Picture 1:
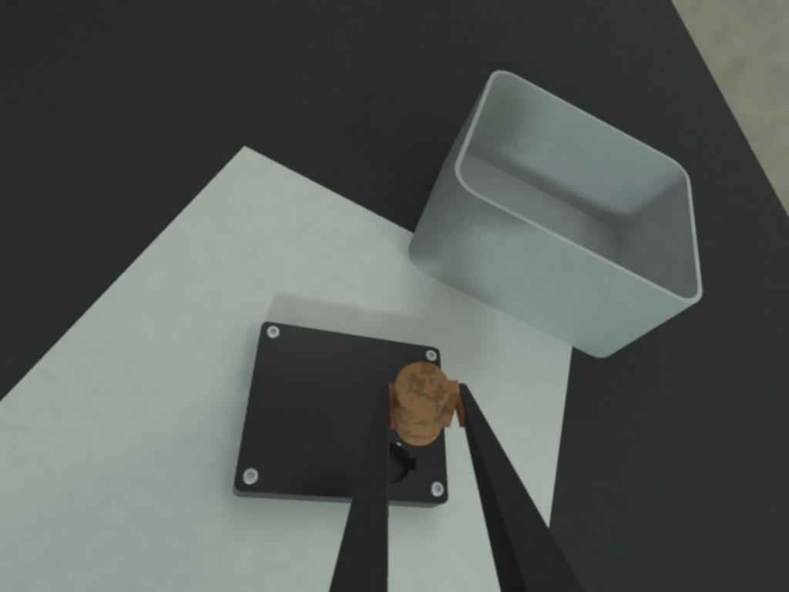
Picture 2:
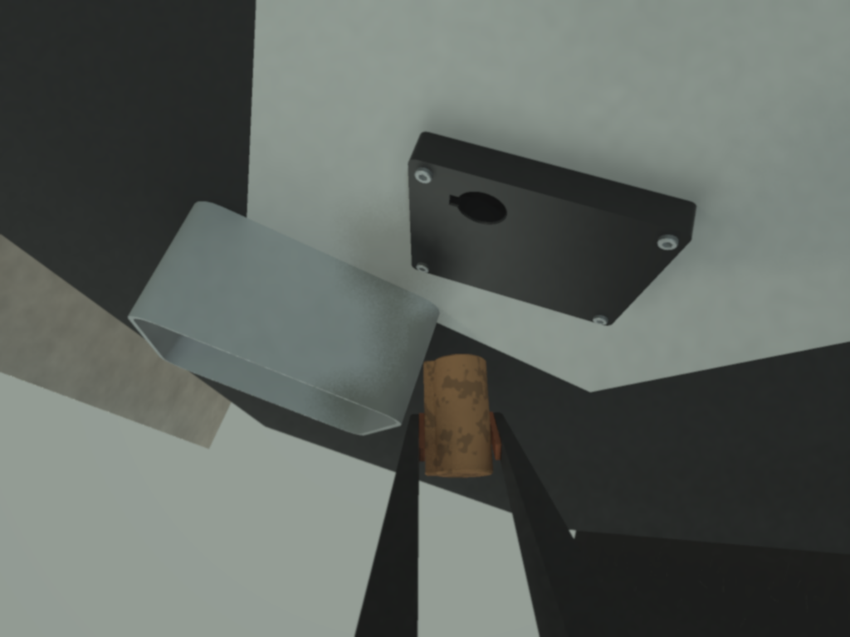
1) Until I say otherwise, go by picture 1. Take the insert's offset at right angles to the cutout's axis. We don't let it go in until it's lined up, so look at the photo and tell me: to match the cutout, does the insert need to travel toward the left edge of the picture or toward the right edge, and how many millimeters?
Toward the right edge, 8.1 mm
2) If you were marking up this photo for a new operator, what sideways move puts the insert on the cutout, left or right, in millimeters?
Right, 8.1 mm
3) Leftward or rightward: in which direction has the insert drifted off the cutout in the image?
Leftward
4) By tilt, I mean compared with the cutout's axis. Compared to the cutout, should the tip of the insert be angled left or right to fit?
Left.
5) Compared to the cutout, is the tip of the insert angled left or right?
Right.
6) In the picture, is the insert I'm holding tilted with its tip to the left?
No
